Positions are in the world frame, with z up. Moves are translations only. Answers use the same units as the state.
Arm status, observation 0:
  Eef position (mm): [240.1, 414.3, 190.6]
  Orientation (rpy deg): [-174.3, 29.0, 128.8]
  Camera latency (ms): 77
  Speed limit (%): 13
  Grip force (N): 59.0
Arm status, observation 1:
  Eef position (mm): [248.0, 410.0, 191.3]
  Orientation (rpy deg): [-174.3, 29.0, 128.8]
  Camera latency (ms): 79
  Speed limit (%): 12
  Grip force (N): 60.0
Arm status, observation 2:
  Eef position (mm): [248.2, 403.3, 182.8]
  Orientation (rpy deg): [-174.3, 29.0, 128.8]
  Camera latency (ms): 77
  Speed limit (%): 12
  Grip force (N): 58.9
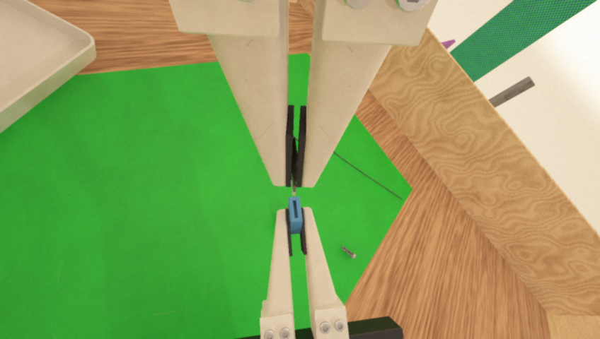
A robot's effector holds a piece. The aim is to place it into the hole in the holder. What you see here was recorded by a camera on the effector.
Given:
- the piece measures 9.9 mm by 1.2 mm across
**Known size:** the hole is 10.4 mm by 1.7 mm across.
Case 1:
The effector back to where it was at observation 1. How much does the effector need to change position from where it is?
[-0.2, 6.7, 8.5]

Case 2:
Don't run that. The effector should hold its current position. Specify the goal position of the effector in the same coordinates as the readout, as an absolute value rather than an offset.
[248.2, 403.3, 182.8]
